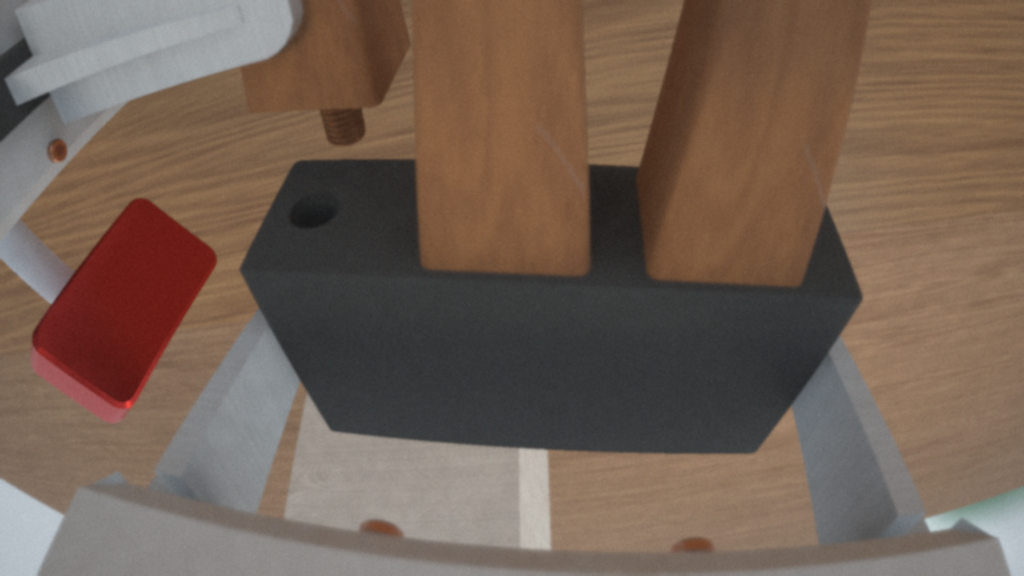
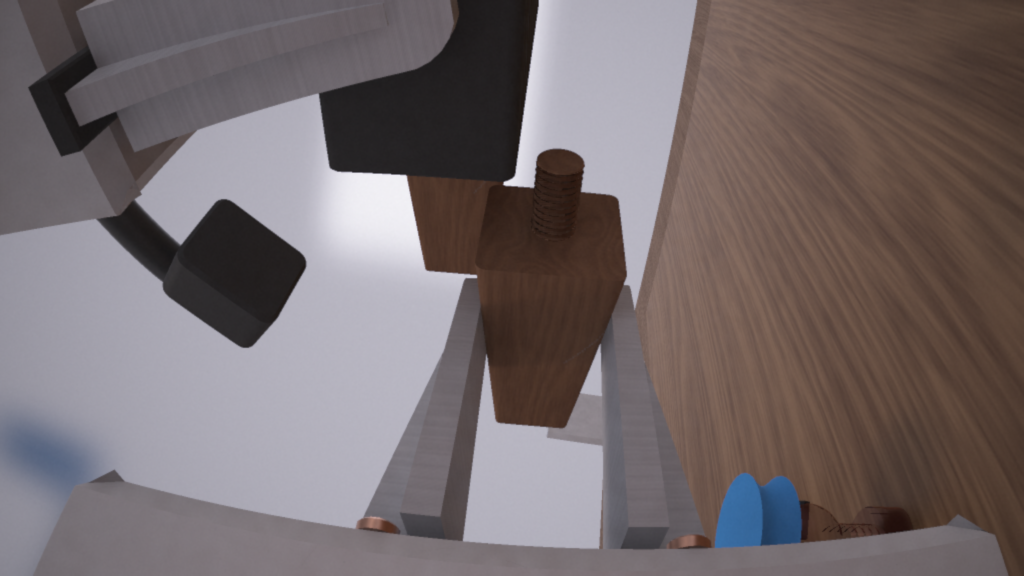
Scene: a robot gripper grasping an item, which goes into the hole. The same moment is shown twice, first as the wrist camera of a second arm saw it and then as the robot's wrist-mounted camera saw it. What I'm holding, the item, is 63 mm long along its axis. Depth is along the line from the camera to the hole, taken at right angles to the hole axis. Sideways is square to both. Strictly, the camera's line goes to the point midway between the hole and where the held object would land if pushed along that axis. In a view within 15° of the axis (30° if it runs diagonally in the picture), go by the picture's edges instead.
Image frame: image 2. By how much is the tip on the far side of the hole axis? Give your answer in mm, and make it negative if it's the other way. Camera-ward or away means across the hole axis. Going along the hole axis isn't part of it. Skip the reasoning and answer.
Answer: -2.3
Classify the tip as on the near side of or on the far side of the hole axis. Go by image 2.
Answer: near side
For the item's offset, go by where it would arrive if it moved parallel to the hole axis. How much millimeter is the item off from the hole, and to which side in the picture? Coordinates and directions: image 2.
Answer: 21.1 mm to the right
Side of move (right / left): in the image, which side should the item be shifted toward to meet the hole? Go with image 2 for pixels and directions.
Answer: Left
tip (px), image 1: (347, 135)
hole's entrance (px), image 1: (314, 209)
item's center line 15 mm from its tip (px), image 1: (331, 68)
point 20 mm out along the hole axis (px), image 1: (282, 109)
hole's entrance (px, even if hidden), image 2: (429, 147)
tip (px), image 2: (560, 159)
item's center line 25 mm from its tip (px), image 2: (547, 275)
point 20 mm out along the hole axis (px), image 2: (433, 243)
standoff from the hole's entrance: 0.2 mm
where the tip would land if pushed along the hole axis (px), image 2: (560, 158)
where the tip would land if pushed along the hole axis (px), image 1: (347, 136)
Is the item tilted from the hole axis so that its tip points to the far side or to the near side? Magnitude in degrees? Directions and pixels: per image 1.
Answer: 0.0°
